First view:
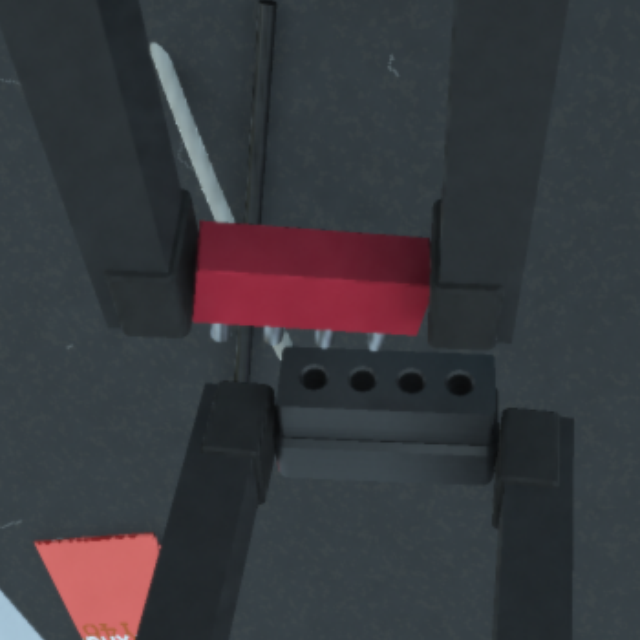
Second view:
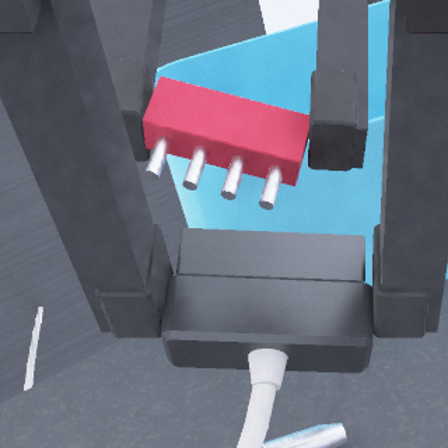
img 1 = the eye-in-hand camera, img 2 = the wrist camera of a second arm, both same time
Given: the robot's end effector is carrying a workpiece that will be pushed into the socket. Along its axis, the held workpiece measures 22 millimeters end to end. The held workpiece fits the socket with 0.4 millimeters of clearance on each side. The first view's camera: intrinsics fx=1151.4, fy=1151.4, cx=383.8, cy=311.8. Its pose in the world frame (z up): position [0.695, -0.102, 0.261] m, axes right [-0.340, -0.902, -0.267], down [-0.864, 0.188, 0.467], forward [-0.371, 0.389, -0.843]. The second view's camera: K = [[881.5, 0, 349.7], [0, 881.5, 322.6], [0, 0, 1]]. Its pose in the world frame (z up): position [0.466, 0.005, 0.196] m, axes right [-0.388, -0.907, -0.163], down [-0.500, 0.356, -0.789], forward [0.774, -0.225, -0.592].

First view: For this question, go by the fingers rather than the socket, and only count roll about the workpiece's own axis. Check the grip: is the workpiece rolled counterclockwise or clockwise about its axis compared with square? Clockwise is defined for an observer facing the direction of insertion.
Counterclockwise
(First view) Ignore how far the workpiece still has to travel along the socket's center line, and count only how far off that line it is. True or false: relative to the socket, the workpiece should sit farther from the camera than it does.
False
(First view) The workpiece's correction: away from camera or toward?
Toward the camera.
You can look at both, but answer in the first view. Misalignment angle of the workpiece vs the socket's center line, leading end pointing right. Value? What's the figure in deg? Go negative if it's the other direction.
-10
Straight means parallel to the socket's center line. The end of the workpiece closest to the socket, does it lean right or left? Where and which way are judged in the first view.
It leans left.
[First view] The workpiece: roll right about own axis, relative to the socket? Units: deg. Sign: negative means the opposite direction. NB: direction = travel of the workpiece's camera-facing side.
5
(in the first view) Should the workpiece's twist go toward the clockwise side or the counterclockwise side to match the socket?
clockwise
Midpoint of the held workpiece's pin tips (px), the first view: (298, 338)
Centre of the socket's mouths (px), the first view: (387, 380)
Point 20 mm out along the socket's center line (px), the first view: (387, 311)
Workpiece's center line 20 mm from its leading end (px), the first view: (315, 262)
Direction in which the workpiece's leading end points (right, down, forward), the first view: [-0.18, 0.56, 0.81]
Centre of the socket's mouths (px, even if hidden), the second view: (273, 247)
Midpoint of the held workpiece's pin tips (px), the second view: (209, 190)
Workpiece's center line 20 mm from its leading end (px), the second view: (233, 116)
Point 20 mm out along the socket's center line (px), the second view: (278, 166)
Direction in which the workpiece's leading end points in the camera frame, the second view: [-0.19, 0.86, -0.47]
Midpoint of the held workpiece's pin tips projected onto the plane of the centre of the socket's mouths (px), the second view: (203, 242)
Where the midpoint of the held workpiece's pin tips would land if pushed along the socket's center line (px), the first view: (303, 379)
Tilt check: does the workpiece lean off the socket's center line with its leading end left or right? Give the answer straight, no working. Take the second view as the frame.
Left
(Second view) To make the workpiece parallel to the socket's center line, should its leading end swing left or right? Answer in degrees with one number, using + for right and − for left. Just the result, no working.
10
